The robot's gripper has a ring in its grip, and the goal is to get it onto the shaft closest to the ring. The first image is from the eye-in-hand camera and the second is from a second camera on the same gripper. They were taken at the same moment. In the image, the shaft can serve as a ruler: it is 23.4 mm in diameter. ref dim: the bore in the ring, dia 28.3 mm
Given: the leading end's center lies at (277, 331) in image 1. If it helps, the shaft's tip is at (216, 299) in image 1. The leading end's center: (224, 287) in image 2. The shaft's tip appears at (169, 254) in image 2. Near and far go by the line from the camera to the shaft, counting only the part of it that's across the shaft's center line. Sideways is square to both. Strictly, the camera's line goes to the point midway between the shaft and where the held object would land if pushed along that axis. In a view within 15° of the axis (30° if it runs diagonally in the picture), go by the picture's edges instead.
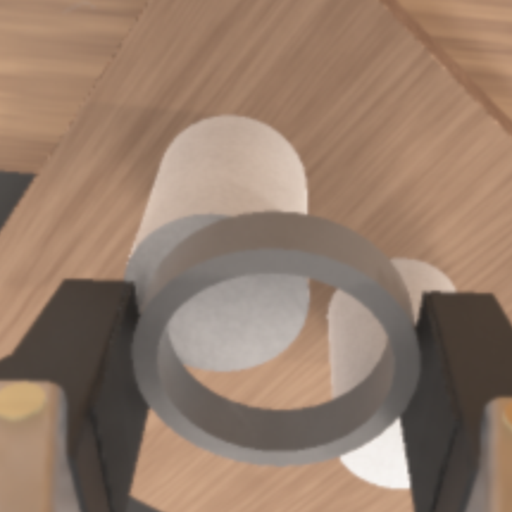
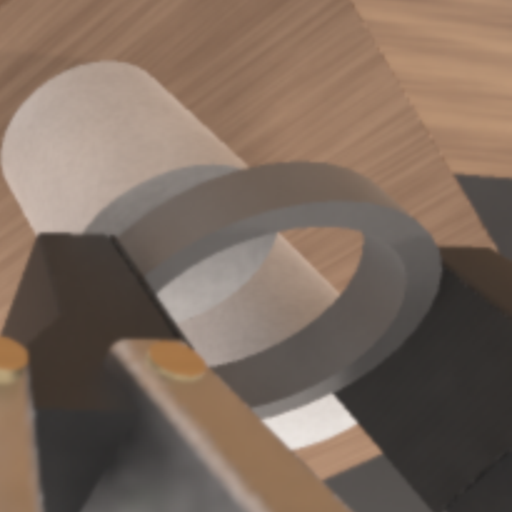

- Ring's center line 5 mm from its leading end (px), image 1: (276, 356)
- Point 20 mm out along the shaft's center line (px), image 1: (200, 405)
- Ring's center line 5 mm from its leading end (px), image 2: (243, 314)
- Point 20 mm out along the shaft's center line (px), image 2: (255, 365)
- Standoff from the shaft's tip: 1.2 mm
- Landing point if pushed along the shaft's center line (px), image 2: (220, 281)
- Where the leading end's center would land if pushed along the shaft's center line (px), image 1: (277, 325)
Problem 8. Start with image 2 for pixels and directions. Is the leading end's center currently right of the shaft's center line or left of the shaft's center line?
Right
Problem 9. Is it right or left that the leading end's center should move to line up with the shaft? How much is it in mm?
2.4 mm left
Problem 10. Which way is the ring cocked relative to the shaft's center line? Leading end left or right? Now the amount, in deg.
3° right
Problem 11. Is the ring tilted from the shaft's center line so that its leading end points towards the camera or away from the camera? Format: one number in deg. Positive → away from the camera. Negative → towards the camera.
-1
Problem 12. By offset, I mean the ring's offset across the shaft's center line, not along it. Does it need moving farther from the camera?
No.
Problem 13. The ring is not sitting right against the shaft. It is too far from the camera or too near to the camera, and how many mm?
Too far from the camera, by 8.3 mm.
